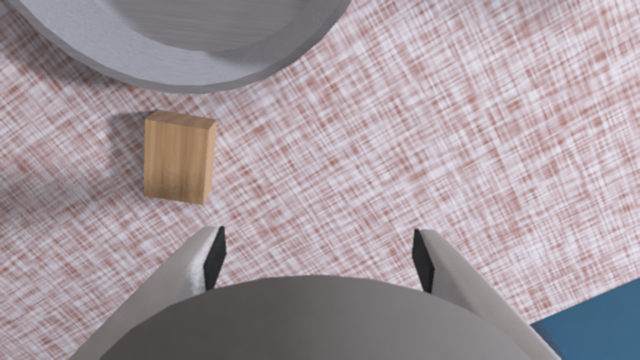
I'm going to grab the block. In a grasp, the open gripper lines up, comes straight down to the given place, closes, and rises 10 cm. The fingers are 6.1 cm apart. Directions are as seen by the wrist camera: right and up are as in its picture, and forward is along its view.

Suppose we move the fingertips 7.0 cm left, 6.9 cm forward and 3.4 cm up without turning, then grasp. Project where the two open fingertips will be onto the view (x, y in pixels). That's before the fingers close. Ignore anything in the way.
(111, 150) and (237, 152)

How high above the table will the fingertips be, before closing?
1.0 cm

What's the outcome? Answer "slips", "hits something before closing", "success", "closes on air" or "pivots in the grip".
success

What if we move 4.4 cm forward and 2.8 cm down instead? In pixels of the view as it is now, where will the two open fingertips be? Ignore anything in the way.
(248, 291) and (390, 293)

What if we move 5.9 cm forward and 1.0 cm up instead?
(253, 200) and (385, 202)

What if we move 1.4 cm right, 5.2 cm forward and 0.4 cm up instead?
(282, 214) and (419, 215)

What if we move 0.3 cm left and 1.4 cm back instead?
(207, 246) and (413, 248)

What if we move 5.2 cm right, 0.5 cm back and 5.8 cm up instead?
(388, 56) and (582, 59)

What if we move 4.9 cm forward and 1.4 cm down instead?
(249, 256) and (389, 258)
